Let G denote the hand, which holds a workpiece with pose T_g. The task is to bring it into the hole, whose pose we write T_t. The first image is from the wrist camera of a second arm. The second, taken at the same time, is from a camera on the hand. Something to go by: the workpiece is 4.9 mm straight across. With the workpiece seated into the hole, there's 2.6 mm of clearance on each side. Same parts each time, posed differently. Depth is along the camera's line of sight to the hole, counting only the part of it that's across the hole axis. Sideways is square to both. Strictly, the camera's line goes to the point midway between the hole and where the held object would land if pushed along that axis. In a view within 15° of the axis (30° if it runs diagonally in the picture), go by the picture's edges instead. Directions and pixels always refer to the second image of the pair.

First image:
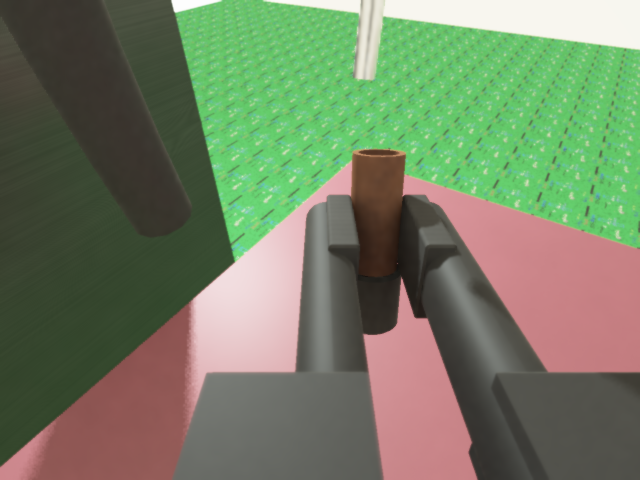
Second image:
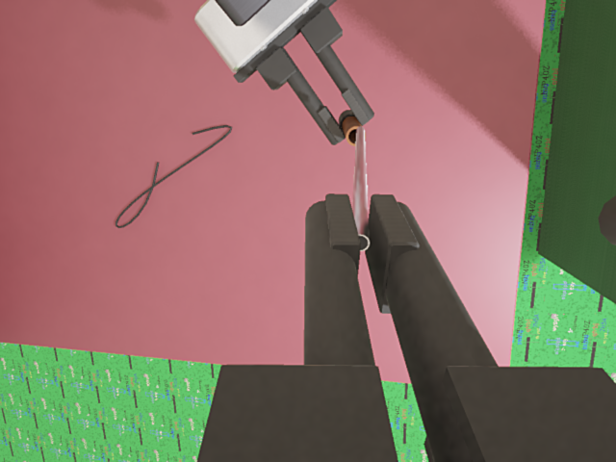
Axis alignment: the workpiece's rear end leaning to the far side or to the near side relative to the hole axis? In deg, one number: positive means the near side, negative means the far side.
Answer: 6

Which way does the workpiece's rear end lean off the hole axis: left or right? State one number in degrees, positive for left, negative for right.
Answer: 5

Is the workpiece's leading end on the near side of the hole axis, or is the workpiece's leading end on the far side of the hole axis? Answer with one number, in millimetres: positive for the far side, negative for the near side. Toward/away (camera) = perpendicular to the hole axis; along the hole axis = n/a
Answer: -7.0
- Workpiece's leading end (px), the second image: (360, 130)
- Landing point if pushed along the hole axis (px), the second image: (357, 124)
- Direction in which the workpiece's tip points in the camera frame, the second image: [0.13, -0.44, 0.89]

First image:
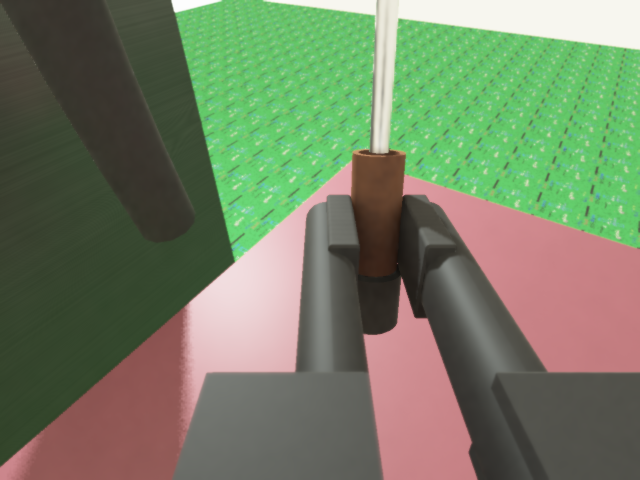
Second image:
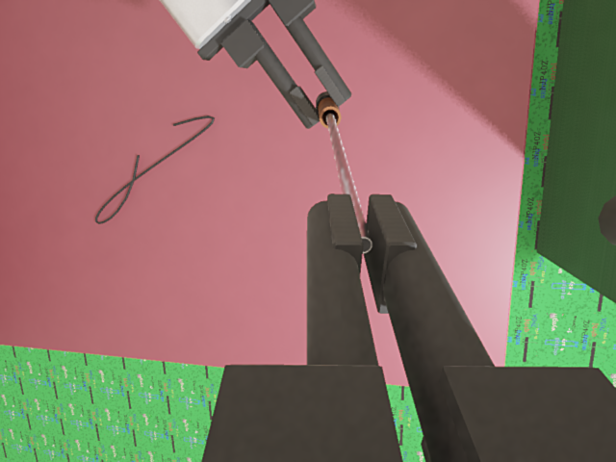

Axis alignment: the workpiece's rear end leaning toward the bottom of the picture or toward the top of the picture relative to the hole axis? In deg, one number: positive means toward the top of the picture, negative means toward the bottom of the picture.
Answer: 0

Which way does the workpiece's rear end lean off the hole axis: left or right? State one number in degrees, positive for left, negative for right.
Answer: 0

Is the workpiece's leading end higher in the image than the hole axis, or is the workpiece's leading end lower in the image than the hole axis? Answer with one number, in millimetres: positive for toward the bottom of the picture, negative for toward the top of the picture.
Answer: 0.0
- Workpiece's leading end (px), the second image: (330, 117)
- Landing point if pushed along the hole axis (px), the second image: (330, 117)
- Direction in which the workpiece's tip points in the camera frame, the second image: [0.00, -0.49, 0.87]

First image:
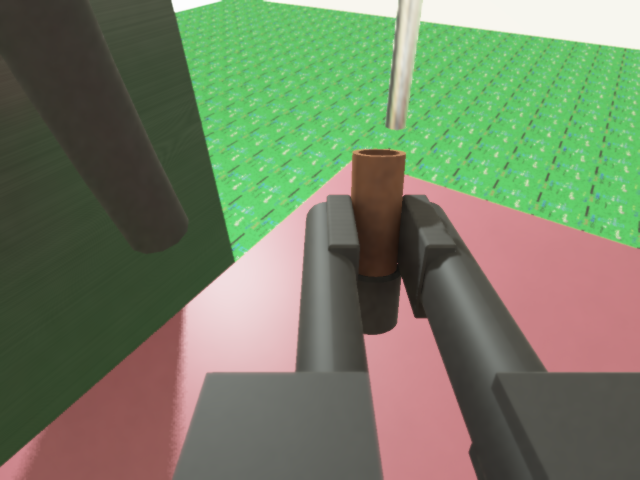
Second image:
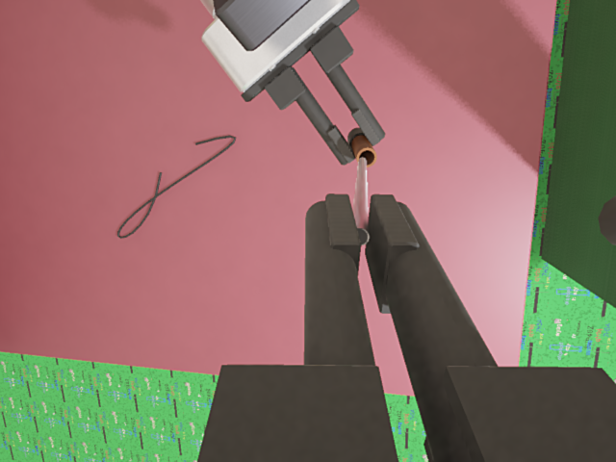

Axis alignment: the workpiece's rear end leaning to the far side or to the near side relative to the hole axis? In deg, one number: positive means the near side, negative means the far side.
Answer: 14

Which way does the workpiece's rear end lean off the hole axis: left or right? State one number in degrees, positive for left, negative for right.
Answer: 3
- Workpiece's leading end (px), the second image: (362, 161)
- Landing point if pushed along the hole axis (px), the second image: (360, 158)
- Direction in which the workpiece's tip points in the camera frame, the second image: [0.15, -0.31, 0.94]

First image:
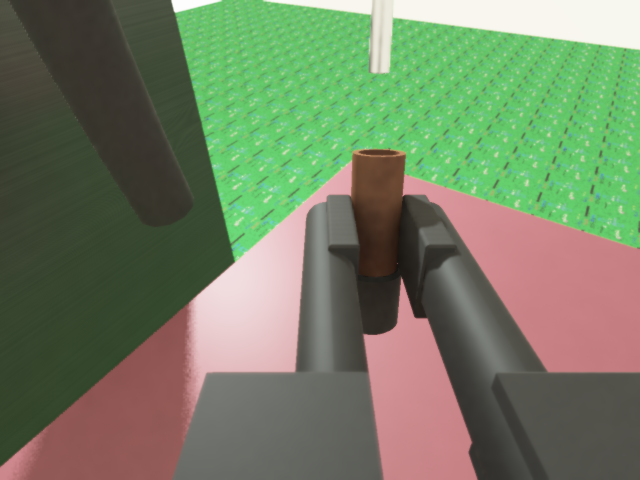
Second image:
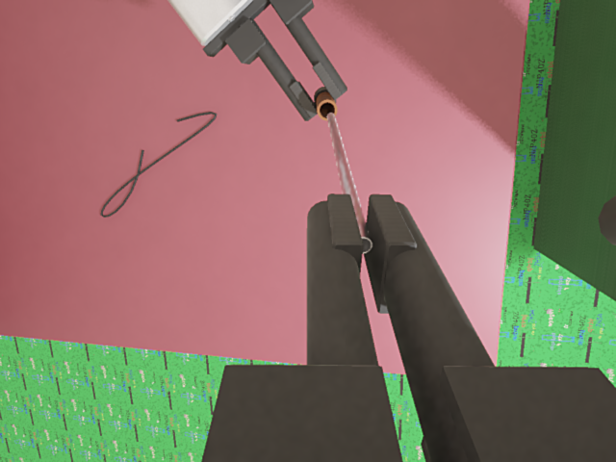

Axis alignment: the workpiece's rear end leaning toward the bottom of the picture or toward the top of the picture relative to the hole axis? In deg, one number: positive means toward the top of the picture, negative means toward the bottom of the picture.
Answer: 0

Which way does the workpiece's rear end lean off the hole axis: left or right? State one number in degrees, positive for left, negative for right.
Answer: 0

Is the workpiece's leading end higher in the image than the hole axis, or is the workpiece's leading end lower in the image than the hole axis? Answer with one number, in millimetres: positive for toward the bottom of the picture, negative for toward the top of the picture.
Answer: 0.2
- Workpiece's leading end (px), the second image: (330, 116)
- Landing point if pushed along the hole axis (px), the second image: (329, 110)
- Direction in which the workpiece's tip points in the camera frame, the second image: [0.00, -0.50, 0.87]

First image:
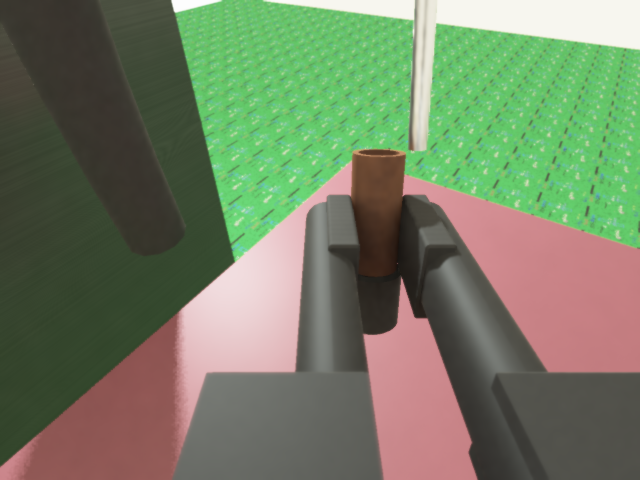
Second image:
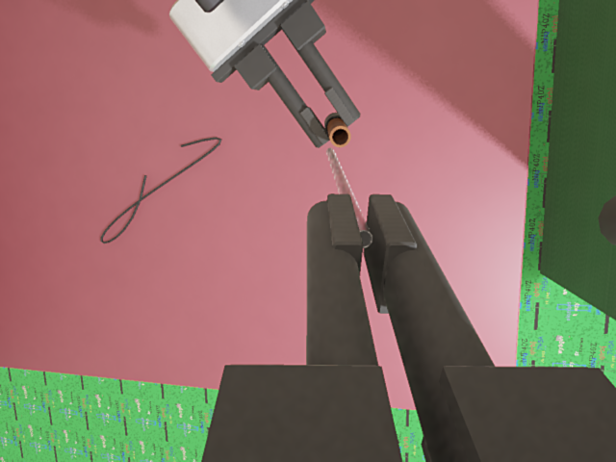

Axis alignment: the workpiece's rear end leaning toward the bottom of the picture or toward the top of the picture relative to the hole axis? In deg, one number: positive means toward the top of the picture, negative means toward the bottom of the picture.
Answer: 5

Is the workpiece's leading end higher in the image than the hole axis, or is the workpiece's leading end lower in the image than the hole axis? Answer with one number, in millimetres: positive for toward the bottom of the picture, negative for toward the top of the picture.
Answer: 9.1
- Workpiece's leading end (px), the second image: (330, 151)
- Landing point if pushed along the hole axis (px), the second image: (330, 151)
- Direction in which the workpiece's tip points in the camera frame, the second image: [0.00, -0.36, 0.93]
